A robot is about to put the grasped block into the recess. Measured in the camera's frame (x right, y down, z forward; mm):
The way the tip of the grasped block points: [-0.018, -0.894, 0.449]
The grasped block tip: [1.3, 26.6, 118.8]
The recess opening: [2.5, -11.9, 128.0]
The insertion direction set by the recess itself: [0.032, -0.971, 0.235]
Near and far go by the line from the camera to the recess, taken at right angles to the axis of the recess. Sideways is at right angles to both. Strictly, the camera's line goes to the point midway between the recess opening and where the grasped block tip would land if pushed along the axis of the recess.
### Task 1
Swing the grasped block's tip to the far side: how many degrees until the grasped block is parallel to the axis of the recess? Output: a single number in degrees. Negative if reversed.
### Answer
-13

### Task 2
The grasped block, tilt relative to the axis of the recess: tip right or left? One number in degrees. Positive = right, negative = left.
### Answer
-3

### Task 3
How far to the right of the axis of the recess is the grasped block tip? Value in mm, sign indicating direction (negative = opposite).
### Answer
0.2

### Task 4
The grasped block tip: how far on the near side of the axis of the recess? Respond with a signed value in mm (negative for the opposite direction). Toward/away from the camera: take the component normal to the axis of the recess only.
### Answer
-0.1
